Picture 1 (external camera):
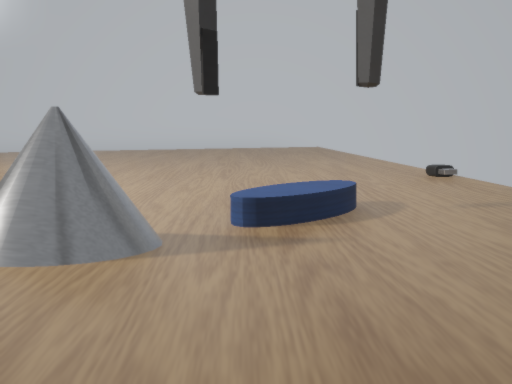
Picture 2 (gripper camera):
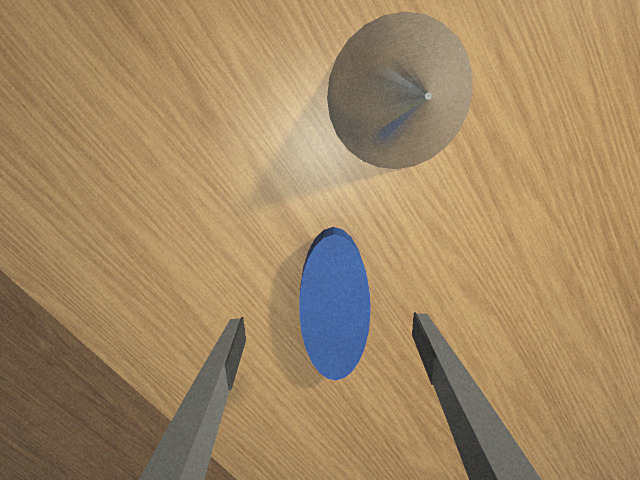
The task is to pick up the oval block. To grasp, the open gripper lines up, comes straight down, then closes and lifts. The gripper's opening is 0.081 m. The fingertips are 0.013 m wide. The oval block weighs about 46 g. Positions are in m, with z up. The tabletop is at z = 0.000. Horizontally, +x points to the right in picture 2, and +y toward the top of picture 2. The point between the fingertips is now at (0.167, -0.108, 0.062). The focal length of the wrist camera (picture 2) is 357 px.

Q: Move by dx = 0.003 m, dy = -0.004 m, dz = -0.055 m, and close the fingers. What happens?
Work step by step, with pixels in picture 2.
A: Open fingertips: (267, 282) and (395, 278)
Their height above the table: 0.007 m
Way in: clear.
The fingers overlap it by 0.006 m from their tips.
Width at the pads: 0.043 m
Once gripped, the pads press on it about 10° from head-on.
Weight: about 46 g
Center of mass: (334, 308), 0.021 m horizontally from the middle of where it's gripped
The pads can hold that.
Answer: It's held firmly, and lifts cleanly.

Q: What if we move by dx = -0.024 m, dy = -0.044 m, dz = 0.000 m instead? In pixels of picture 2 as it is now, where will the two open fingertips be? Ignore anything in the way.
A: (205, 397) and (359, 393)

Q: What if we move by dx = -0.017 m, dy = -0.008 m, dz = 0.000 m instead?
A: (211, 341) and (376, 337)

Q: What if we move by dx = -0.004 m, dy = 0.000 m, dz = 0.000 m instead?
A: (236, 328) and (404, 323)
